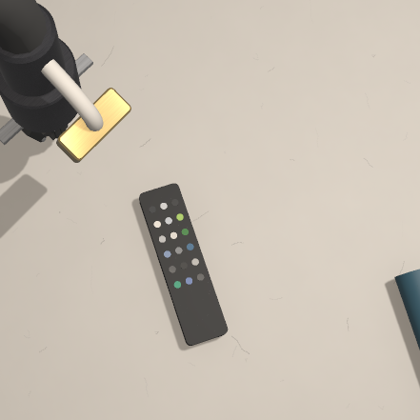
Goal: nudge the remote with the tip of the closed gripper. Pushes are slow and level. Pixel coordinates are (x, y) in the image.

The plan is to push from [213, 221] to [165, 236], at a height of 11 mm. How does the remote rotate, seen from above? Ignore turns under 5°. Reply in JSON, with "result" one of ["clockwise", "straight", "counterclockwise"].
{"result": "counterclockwise"}
